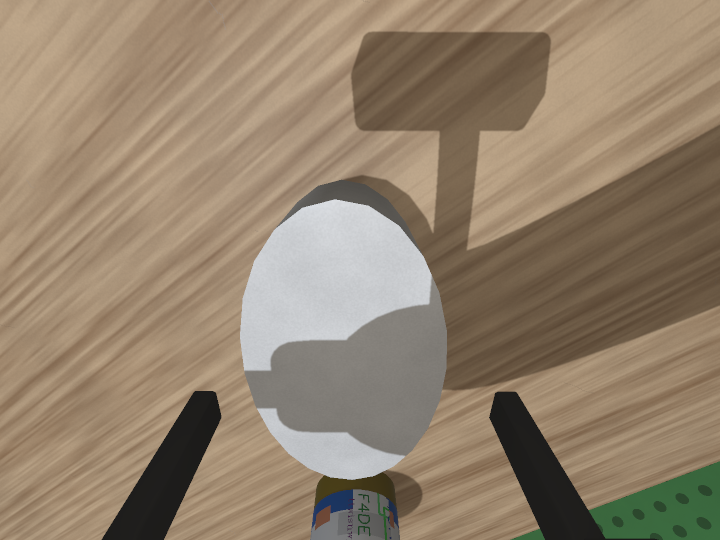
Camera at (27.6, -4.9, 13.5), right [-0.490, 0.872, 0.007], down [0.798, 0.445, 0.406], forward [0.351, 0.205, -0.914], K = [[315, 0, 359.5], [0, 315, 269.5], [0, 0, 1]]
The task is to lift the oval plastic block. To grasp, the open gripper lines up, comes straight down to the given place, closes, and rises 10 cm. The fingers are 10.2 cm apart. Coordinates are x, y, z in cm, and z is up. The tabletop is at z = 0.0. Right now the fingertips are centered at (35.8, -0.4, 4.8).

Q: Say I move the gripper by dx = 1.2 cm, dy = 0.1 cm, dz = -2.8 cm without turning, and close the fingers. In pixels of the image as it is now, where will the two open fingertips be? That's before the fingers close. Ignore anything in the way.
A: (236, 375) and (454, 376)

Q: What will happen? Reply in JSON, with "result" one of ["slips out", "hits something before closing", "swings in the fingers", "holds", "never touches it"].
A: {"result": "holds"}

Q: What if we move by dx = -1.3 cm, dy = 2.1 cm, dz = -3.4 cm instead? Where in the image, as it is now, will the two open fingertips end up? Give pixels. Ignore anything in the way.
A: (299, 345) and (515, 346)

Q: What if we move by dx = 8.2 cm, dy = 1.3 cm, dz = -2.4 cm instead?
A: (209, 476) and (397, 476)

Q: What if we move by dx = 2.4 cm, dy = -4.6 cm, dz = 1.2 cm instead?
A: (46, 432) and (351, 432)

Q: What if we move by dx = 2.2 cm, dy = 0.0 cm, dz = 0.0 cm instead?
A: (201, 440) and (457, 440)

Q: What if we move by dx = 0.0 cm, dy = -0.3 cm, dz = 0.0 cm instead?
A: (210, 401) and (484, 402)

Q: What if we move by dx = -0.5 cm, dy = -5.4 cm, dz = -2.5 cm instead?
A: (118, 299) and (370, 300)

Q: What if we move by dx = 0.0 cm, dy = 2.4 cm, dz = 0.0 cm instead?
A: (278, 427) and (539, 427)
